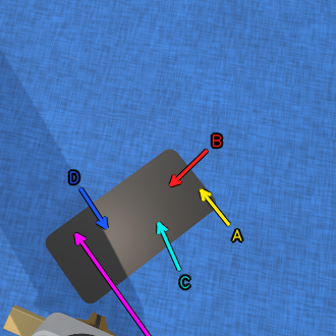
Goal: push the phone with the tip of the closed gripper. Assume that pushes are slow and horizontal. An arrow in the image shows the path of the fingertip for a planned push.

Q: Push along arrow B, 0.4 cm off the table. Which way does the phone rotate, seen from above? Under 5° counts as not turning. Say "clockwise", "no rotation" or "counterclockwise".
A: no rotation
